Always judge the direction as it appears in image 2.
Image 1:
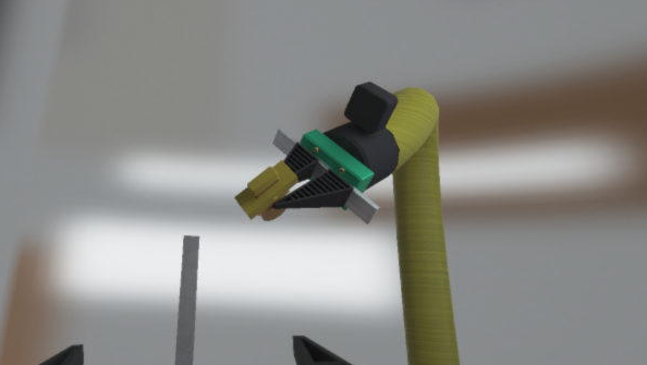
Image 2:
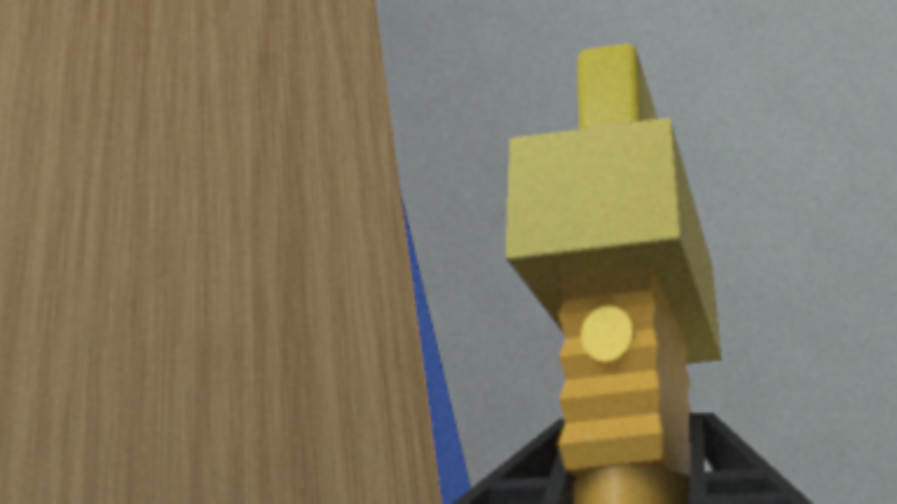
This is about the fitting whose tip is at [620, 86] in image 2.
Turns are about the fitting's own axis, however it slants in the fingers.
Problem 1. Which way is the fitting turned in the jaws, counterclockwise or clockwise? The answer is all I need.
Counterclockwise
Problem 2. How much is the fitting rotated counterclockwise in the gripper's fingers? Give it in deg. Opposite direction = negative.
6
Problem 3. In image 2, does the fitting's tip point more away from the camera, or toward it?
Away
